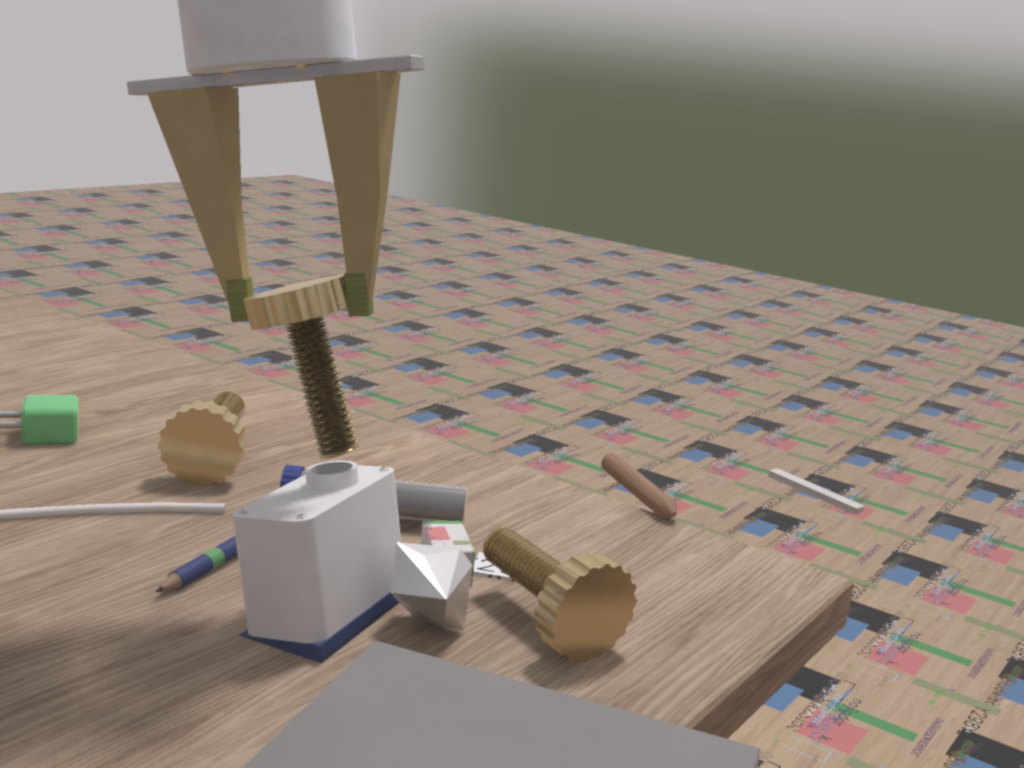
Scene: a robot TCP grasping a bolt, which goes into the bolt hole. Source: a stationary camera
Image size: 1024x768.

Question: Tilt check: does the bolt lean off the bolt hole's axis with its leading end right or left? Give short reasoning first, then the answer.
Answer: Leading end at (339, 452)
50 mm back along its center line: (311, 348)
If it were straight, that would be at (327, 346)
The difference has a component of 15.9 px left
At about 2.22 px/mm, that's 15.9 / 2.22 = 7.2 mm
Its rear end leans asin(7.2 / 50) = 8° that way, so its leading end points right
Answer: Right
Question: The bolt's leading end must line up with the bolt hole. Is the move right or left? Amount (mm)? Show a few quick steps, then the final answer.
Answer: Leading end at (339, 452), bolt hole at (331, 467)
Gap along the axis ≈ 7.3 mm
Pushed straight in, it lands at (341, 467)
Its miss has a component of 10.1 px right
Scale that way ≈ 2.17 px/mm
Offset = 10.1 / 2.17 = 4.7 mm
Answer: Left, 4.7 mm
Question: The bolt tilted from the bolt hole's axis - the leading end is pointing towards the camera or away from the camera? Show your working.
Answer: If it were straight, the bolt would be seen about 75° from end-on
It's seen about 79° from end-on
Its rear end leans 79 - 75 = 4° away from the camera, so its leading end points towards the camera
Answer: Towards
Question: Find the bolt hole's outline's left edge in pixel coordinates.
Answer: (309, 470)
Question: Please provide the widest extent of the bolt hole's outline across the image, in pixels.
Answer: 44 px
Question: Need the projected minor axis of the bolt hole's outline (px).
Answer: 11 px
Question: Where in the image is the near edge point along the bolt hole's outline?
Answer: (331, 473)
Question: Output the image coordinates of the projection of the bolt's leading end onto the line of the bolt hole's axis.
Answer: (329, 452)
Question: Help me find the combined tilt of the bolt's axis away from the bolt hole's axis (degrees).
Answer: 9 deg
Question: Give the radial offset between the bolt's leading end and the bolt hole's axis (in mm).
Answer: 4.8 mm
